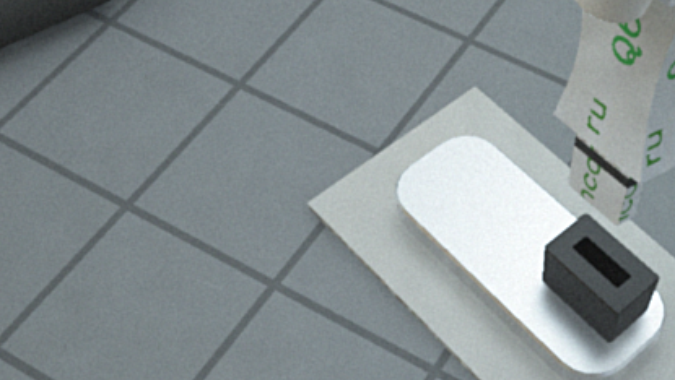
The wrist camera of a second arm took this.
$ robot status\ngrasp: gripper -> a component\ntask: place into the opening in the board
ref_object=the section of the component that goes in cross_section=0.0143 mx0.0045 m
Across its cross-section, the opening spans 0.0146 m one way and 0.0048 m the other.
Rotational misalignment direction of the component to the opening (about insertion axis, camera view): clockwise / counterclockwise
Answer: clockwise

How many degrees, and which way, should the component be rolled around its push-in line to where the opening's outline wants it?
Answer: 5° counterclockwise.

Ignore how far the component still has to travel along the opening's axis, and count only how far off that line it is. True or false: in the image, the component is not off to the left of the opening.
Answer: False

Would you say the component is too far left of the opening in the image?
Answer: Yes

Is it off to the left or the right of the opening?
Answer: left

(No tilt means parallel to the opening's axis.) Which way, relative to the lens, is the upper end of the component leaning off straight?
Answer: Away from the lens

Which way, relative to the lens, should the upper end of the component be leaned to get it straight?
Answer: Toward the lens

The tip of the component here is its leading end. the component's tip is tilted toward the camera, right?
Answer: yes

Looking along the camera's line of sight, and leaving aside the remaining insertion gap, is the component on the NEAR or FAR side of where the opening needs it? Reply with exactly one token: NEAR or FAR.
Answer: NEAR
